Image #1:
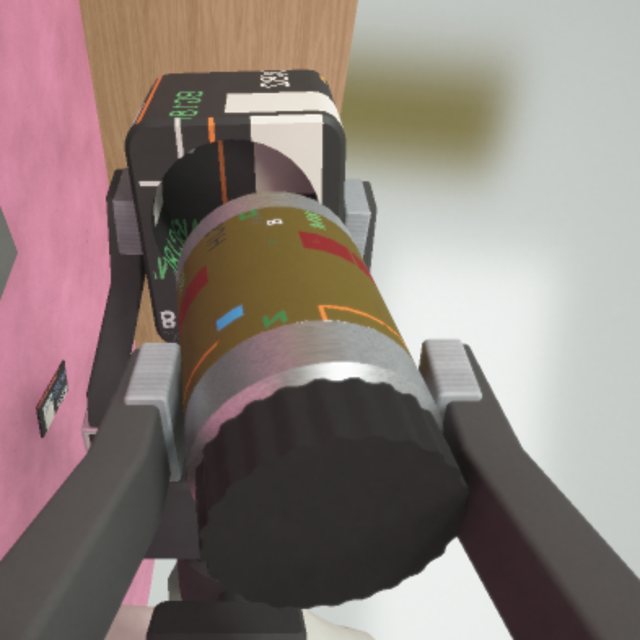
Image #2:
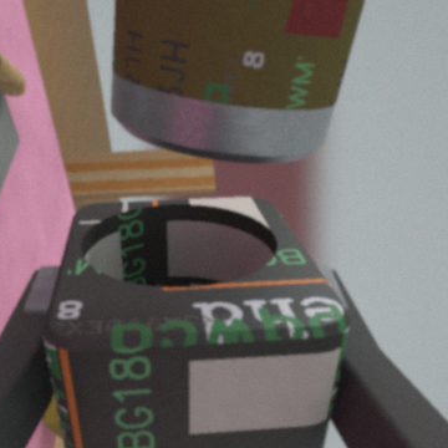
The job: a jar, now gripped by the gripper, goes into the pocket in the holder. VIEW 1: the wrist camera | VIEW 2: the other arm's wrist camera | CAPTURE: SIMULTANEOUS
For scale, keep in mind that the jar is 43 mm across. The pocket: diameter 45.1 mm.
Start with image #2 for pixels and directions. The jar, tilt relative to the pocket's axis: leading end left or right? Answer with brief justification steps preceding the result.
Leading end at [216, 131]
20 mm back along its center line: [234, 19]
If it were straight, that would be at [219, 18]
The difference has a component of 14.4 px right
At about 5.51 px/mm, that's 14.4 / 5.51 = 2.6 mm
Its back end leans asin(2.6 / 20) = 7° that way, so its leading end points left
Answer: Left

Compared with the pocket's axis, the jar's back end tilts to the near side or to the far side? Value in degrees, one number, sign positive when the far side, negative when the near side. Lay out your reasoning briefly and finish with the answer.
If it were straight, the jar would be seen about 77° from end-on
It's seen about 76° from end-on
Its back end leans 77 - 76 = 1° to the near side, so its leading end points to the far side
Answer: -1

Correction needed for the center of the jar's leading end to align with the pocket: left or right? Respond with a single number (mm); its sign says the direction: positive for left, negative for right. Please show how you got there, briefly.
Leading end at [216, 131], pocket at [179, 238]
Gap along the axis ≈ 24.3 mm
Pushed straight in, it lands at [213, 240]
Its miss has a component of 34.1 px right
Scale that way ≈ 4.33 px/mm
Offset = 34.1 / 4.33 = 7.9 mm
Answer: 7.9
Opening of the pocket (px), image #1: [237, 226]
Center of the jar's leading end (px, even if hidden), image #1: [267, 275]
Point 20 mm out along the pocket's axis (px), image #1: [234, 261]
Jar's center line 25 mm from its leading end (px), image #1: [283, 336]
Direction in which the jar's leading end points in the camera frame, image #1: [-0.15, -0.65, 0.75]
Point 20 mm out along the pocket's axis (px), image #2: [178, 151]
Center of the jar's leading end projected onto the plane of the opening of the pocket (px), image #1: [266, 230]

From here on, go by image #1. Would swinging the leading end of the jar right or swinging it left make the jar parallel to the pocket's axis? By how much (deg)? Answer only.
7° right

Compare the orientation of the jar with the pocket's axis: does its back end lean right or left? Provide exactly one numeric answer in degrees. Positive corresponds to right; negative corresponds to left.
7
